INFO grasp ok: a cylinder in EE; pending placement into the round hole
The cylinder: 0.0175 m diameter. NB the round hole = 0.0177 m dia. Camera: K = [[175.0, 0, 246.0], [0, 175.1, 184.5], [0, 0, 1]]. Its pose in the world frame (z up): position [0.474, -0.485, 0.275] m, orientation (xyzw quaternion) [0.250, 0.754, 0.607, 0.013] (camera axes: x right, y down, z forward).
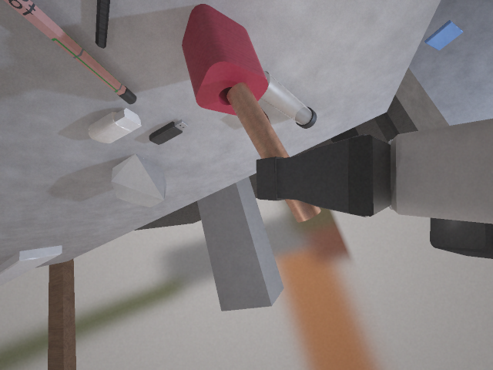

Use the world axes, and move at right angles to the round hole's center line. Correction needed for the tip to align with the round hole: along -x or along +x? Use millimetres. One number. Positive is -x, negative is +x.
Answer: -7.9
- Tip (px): (237, 91)
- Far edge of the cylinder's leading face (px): (238, 98)
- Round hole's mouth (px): (229, 96)
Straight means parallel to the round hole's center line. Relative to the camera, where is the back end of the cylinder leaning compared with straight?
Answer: Away from the camera
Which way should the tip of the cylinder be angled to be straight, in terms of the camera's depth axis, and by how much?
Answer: Away from the camera, 12°
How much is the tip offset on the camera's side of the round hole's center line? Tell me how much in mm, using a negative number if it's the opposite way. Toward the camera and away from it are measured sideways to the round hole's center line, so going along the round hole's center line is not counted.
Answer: 6.1
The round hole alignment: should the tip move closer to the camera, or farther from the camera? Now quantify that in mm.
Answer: Farther, 6.1 mm
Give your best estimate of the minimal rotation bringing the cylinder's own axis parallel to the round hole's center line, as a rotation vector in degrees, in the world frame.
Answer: [14, 8, 0]
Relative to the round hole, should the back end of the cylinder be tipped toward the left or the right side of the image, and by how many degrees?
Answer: Toward the left side, 11 degrees
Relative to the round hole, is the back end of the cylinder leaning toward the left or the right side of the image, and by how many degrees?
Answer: Toward the right side, 11 degrees
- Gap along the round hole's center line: 4.3 mm
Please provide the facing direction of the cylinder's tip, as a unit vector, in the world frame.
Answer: [0.13, -0.24, -0.96]
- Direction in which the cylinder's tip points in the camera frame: [-0.48, -0.87, 0.08]
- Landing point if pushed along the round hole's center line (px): (235, 87)
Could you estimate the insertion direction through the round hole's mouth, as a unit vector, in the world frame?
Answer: [0.00, 0.00, -1.00]
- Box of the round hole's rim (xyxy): [218, 86, 240, 105]
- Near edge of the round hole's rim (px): (226, 87)
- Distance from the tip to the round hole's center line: 9.0 mm
